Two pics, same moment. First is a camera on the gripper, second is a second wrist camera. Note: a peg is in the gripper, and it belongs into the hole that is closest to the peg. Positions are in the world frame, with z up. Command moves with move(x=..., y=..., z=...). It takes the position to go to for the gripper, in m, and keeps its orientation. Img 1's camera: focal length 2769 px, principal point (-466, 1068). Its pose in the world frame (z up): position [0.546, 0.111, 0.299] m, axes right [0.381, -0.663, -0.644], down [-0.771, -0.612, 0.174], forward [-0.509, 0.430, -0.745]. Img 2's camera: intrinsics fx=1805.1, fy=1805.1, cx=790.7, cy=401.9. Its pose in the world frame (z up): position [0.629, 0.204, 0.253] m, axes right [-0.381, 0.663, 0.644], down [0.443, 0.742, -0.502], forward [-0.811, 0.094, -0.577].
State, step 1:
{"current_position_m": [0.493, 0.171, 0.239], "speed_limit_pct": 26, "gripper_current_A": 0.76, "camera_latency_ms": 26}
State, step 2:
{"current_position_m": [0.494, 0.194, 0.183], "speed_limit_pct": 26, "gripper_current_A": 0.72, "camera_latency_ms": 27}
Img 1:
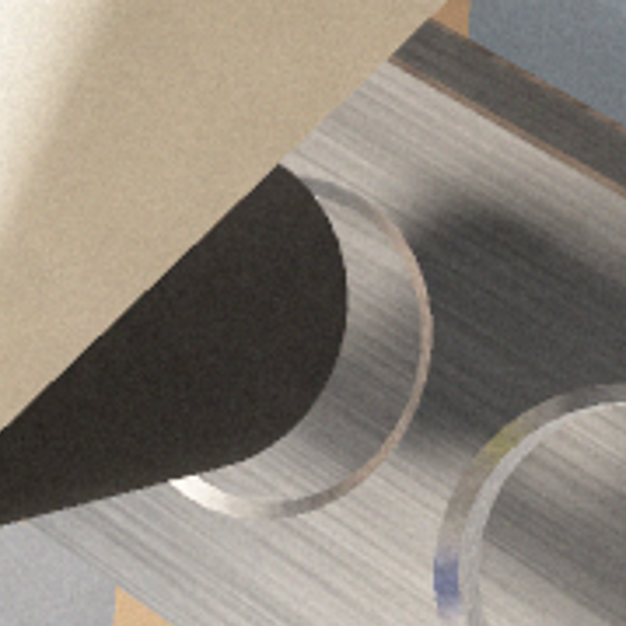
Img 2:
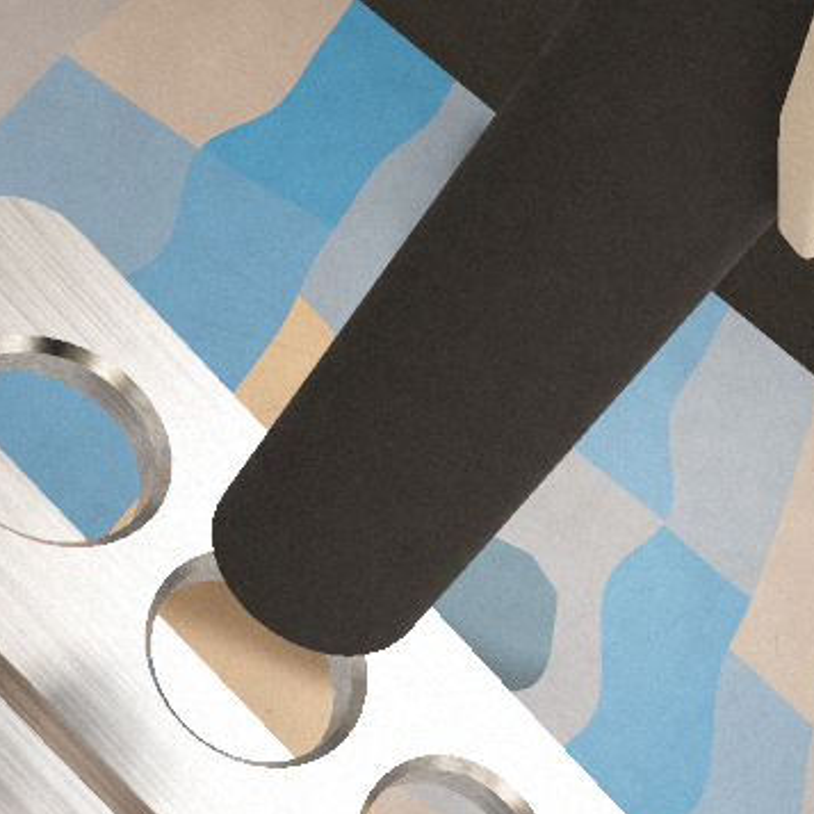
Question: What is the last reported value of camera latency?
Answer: 27 ms
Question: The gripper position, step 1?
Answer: [0.493, 0.171, 0.239]
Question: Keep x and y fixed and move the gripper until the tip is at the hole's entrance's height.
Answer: move(x=0.494, y=0.194, z=0.159)
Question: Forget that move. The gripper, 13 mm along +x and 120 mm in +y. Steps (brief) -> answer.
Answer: Now at [0.494, 0.194, 0.183]
Move by [0.013, 0.120, 0.000]
x: 0.494 + 0.013 = 0.507
y: 0.194 + 0.120 = 0.314
z: 0.183 + 0.000 = 0.183
Answer: move(x=0.507, y=0.314, z=0.183)
